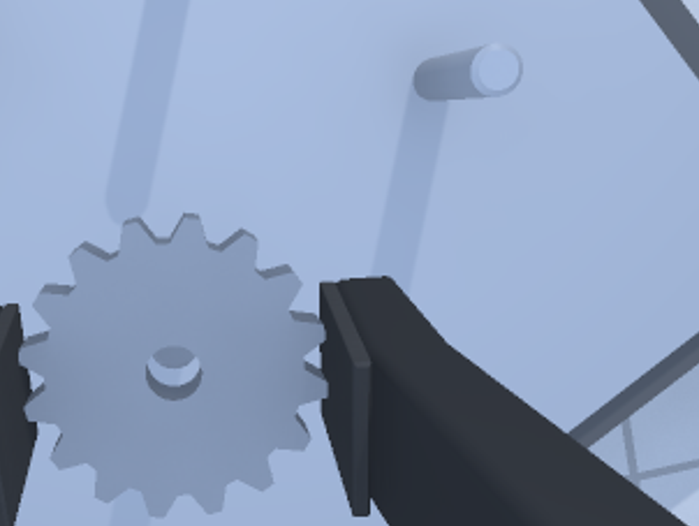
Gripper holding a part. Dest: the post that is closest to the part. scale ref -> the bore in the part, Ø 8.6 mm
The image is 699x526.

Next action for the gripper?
It's lined up and straight, so slide it straight on.
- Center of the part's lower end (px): [174, 360]
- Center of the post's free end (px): [173, 346]
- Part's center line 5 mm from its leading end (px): [173, 368]
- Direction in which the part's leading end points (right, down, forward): [0.01, -0.21, 0.98]
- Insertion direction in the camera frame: [0.01, -0.21, 0.98]
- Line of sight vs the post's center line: 14.2 degrees

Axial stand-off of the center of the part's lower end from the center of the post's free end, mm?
Unclear from nearly end-on: about 1 to 17 mm. A side view would settle it.
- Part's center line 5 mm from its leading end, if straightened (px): [173, 368]
